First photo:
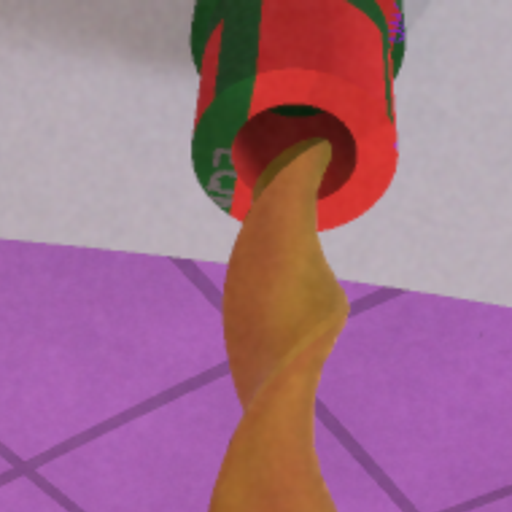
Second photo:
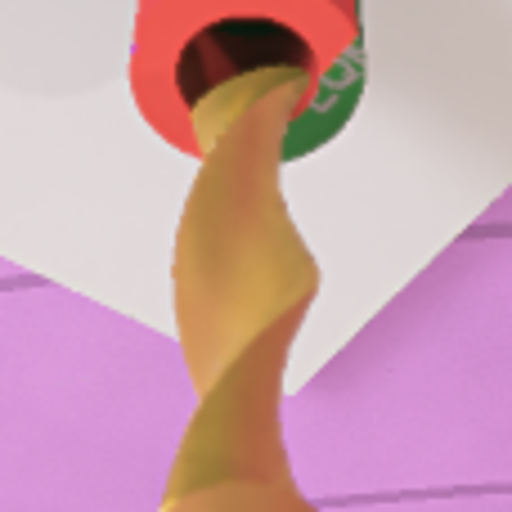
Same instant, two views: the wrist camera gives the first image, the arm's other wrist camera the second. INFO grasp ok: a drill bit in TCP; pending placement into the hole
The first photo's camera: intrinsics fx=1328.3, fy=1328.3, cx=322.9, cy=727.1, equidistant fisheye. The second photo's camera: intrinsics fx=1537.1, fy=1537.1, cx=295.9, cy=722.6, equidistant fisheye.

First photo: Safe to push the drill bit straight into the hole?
Yes. It's lined up and straight, so slide it straight in.
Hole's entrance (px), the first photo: [294, 155]
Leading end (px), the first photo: [290, 175]
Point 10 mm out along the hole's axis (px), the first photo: [293, 207]
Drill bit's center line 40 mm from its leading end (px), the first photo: [282, 435]
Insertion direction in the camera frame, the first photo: [0.00, -0.86, 0.51]
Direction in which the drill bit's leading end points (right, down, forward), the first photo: [0.00, -0.86, 0.51]
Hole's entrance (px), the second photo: [247, 75]
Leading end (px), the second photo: [250, 98]
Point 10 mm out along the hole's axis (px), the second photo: [245, 132]
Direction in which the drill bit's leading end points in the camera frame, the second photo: [-0.01, -0.84, 0.54]
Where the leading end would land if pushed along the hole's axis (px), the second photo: [250, 76]
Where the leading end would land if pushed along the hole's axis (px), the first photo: [291, 155]
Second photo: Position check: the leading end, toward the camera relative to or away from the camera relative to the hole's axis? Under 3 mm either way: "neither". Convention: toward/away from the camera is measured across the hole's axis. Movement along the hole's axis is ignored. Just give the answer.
neither
